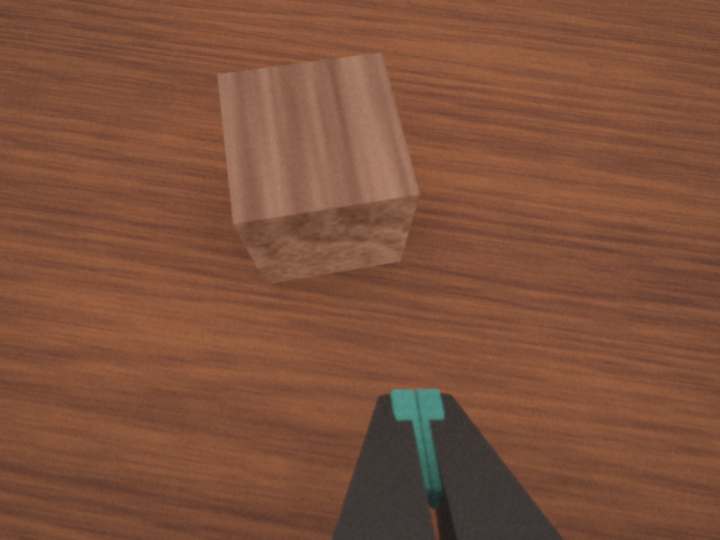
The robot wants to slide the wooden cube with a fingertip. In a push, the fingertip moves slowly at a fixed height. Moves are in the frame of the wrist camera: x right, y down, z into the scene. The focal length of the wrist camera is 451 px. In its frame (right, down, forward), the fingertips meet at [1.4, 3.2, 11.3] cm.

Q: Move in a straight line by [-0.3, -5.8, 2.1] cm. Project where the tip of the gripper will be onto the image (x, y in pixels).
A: [393, 182]

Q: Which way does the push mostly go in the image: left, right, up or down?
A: up

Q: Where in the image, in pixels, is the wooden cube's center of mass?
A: [319, 178]

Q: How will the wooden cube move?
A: It slides, and turns counterclockwise by about 15° (seen from above).
